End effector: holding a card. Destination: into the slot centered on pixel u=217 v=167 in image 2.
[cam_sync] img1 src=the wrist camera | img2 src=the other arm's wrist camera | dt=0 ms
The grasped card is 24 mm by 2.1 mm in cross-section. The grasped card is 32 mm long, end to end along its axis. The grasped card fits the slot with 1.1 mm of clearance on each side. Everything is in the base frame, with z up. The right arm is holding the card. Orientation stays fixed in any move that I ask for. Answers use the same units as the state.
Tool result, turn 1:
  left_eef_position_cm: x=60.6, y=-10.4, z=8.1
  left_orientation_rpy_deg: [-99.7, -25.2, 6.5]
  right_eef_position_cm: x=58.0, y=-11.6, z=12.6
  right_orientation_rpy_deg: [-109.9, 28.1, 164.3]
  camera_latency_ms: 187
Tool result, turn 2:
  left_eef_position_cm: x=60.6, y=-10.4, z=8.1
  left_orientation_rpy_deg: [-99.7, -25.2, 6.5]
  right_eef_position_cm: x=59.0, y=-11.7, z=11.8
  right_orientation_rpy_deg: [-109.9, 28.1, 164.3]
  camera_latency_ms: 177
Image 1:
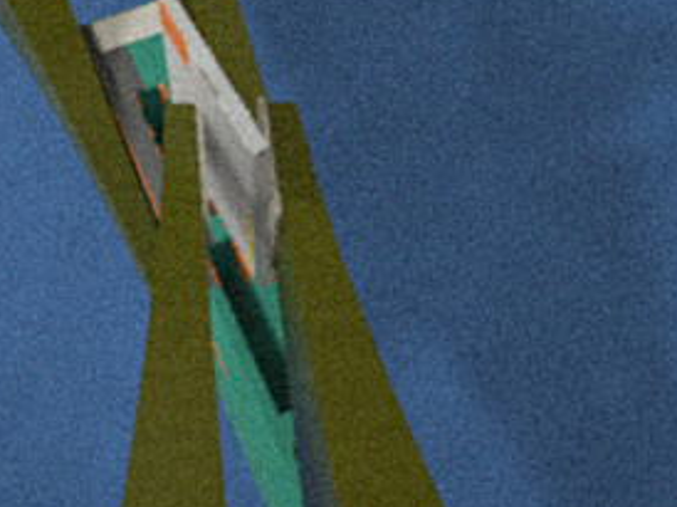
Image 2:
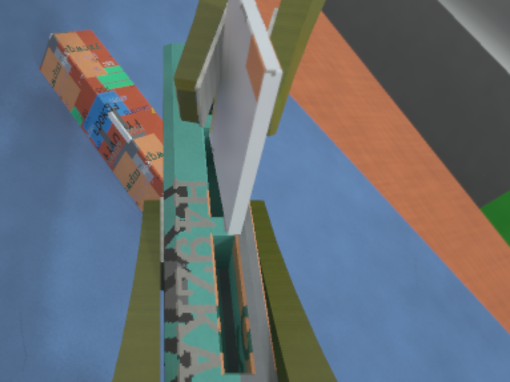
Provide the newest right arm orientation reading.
[-109.9, 28.1, 164.3]

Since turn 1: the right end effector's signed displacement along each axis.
x=1.0, y=-0.1, z=-0.8
